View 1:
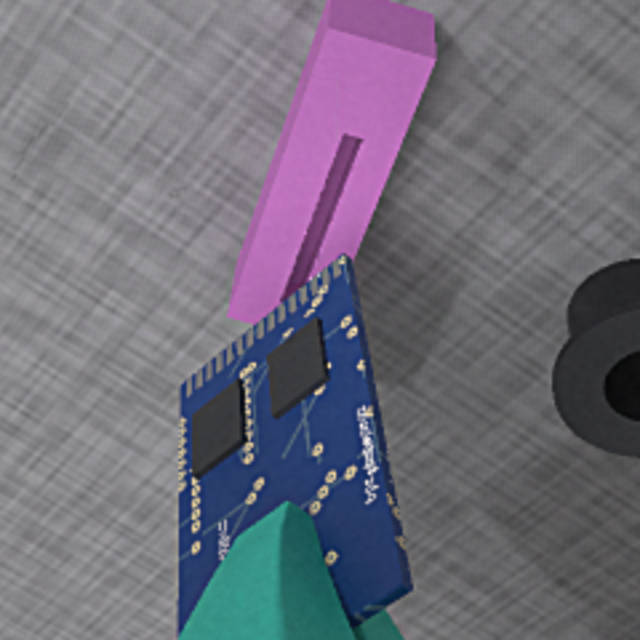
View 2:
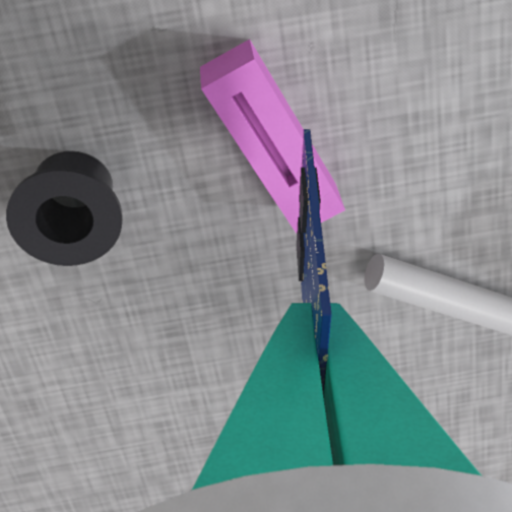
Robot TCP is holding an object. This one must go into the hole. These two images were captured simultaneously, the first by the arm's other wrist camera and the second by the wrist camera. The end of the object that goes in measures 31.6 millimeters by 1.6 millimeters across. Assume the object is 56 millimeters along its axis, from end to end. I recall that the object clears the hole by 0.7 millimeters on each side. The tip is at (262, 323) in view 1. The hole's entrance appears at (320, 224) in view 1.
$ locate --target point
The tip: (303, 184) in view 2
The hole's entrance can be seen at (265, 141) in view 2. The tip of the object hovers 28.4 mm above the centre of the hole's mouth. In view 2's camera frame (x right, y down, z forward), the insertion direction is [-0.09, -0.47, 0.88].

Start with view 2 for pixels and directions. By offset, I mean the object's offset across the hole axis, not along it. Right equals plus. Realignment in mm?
-6.6 mm
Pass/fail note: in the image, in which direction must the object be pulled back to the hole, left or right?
Left
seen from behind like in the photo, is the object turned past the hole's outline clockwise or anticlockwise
clockwise
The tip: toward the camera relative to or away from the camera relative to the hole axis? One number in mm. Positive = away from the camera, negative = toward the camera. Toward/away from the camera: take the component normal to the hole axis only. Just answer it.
-1.6
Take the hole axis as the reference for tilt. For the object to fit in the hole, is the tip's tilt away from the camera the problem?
No
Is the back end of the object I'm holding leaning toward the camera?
No.
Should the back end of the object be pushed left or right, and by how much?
Right, 6.3°
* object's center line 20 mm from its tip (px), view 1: (270, 422)
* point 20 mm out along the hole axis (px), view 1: (313, 302)
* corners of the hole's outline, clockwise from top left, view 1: (344, 134), (363, 140), (298, 306), (281, 301)
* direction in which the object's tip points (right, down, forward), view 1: [0.00, -0.56, 0.83]
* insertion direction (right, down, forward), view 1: [0.13, -0.56, 0.82]
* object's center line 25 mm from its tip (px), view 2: (310, 255)
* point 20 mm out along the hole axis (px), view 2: (274, 178)
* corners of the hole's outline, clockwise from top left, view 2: (231, 97), (241, 91), (298, 182), (288, 187)
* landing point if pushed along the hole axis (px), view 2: (288, 130)
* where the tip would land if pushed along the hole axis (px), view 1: (278, 211)
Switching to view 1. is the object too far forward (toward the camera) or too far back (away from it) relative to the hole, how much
too far forward, 1.6 mm
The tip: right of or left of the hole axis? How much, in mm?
6.6 mm left
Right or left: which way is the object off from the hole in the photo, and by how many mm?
Left, 6.6 mm
